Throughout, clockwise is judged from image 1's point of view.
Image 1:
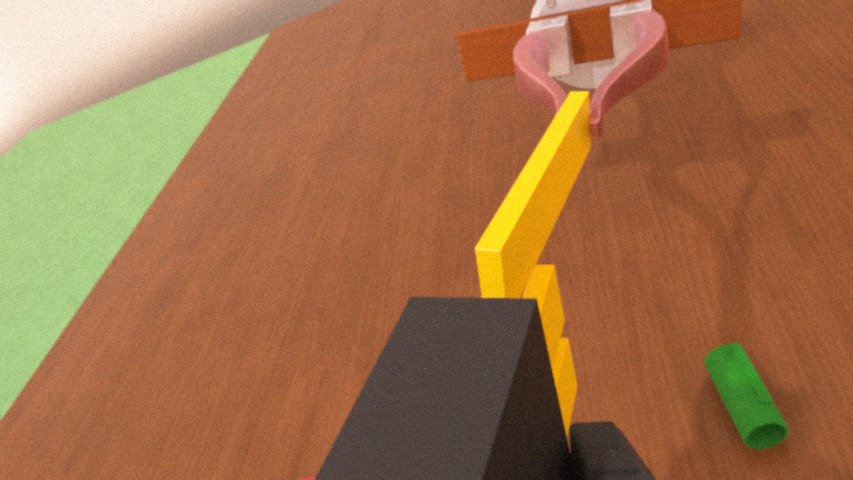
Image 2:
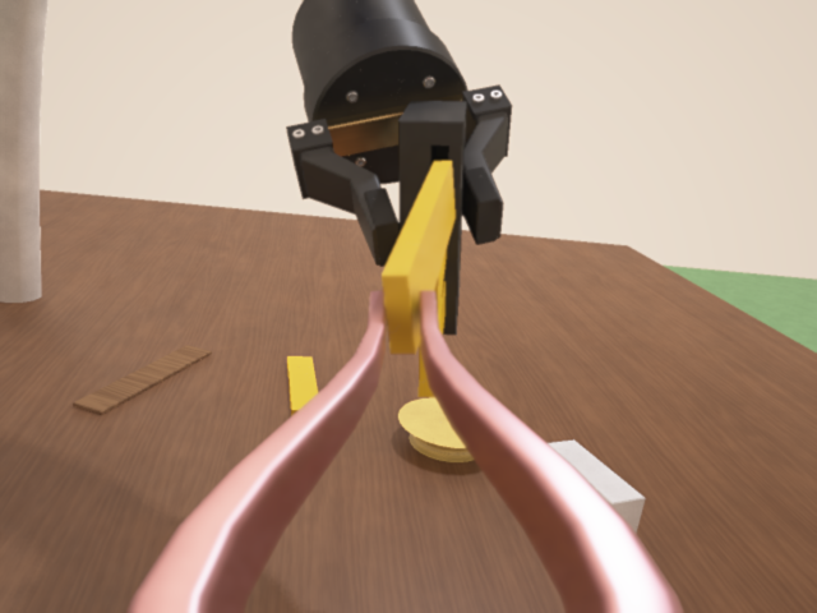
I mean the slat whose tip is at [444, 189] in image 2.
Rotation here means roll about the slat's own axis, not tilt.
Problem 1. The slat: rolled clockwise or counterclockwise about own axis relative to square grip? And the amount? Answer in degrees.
clockwise, 5°
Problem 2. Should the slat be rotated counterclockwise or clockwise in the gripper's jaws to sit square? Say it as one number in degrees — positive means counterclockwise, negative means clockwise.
5
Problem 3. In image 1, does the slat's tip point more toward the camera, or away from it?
toward
